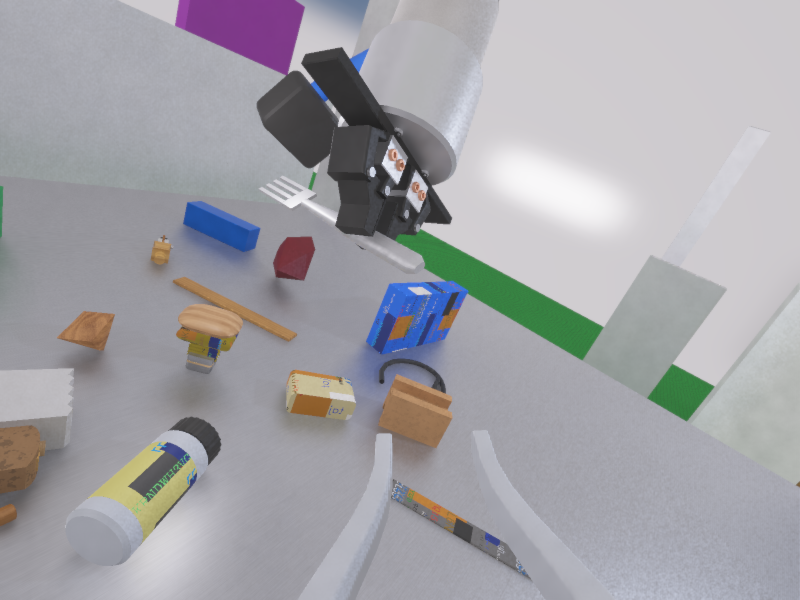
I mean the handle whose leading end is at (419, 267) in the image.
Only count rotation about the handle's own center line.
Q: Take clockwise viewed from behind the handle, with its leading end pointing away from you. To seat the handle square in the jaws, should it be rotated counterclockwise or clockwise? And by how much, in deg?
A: clockwise, 27 deg

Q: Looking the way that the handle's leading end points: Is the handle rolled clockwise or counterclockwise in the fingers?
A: counterclockwise
